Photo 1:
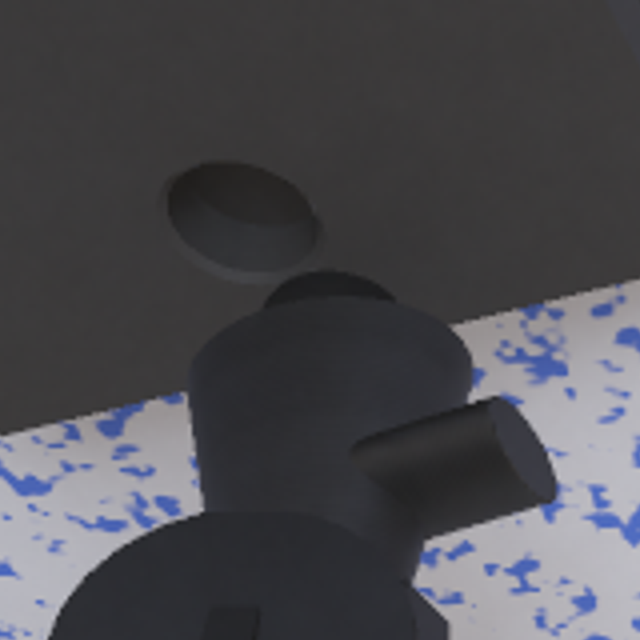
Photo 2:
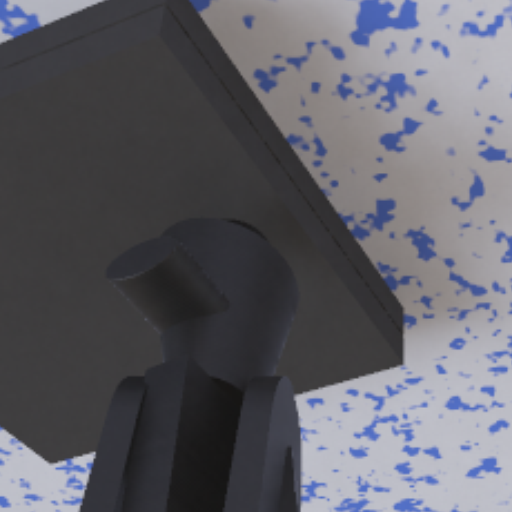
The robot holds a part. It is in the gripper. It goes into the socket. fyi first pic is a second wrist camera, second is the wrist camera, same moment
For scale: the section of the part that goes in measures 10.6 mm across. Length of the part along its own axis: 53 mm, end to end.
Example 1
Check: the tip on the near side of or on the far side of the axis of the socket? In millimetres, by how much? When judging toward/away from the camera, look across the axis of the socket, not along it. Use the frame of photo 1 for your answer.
Far side, 1.7 mm

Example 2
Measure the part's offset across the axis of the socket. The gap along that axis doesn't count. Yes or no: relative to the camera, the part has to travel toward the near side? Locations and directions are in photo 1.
Yes

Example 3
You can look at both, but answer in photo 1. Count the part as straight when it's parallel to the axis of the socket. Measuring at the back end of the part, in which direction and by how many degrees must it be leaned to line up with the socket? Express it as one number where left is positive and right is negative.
+5°
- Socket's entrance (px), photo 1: (241, 225)
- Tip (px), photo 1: (335, 319)
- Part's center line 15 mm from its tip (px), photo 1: (322, 481)
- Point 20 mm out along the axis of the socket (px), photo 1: (188, 435)
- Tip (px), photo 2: (231, 249)
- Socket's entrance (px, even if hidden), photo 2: (213, 258)
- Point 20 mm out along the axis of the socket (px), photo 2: (199, 373)
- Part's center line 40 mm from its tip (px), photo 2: (202, 491)
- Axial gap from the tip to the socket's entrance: 5.0 mm
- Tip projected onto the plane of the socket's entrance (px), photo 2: (234, 221)
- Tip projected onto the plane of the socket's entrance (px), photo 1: (345, 270)

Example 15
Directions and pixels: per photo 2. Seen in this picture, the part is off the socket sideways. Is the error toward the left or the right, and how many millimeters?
Toward the right, 2.2 mm

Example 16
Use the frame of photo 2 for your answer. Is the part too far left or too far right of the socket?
right

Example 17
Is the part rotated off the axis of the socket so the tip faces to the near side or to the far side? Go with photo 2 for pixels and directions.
Far side

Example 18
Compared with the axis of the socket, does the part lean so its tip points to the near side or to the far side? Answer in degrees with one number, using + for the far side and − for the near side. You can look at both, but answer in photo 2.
5

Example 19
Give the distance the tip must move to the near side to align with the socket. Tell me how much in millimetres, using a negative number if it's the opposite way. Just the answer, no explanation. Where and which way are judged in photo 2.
-7.8

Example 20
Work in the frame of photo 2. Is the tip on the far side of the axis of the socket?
No
